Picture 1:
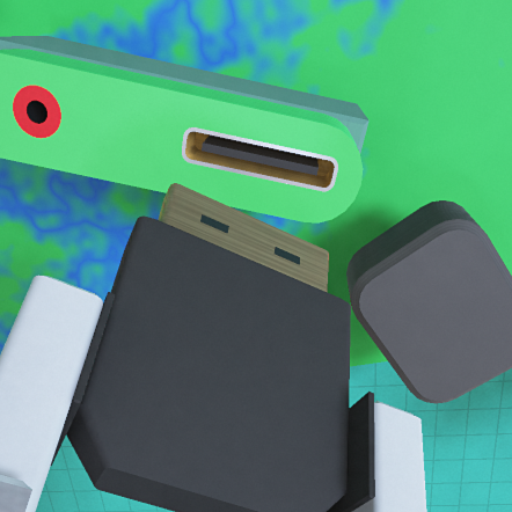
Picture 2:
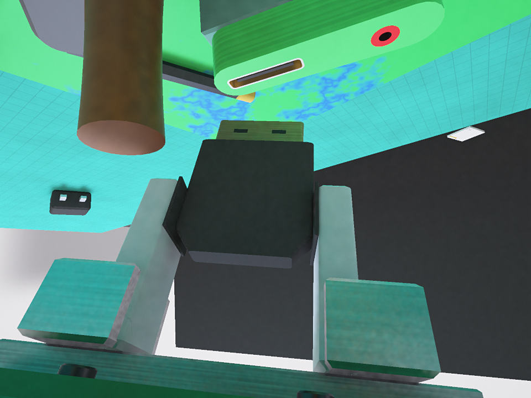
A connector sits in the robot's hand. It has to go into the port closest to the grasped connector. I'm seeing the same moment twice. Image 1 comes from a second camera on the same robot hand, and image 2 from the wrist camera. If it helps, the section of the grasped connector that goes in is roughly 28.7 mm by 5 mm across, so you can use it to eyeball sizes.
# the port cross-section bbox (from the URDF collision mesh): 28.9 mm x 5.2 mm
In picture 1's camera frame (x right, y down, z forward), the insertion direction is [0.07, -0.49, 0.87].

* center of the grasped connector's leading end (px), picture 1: (248,227)
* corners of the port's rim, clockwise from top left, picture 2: (227,81), (299,58), (303,67), (233,88)
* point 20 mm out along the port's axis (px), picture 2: (269,121)

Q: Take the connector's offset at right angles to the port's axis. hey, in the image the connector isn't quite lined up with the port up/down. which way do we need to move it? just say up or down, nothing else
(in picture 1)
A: up

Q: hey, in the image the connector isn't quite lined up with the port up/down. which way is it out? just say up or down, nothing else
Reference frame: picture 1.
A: down
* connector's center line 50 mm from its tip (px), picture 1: (203,506)

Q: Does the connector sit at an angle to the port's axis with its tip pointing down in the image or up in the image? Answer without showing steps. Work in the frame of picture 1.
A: up

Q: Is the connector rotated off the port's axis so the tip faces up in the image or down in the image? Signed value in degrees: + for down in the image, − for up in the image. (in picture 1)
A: -25
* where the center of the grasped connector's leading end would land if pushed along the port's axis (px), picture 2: (256,65)

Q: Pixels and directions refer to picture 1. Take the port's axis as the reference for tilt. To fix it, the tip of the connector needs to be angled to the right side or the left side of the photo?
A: It needs to be angled to the left side.

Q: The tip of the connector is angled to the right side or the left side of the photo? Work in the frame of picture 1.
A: It is angled to the right side.
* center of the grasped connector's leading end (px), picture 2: (262,126)

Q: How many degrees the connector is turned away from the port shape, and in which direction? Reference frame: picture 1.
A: 17° clockwise

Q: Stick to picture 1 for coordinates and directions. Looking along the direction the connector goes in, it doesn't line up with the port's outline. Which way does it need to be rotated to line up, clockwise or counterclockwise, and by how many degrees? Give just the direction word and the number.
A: counterclockwise 17
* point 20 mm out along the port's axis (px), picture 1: (252,181)
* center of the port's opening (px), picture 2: (264,74)
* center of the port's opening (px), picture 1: (259,159)
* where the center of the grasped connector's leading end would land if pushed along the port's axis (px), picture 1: (258,194)
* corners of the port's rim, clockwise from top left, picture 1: (188,130), (336,161), (329,189), (184,158)

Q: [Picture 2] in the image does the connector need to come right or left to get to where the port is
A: right
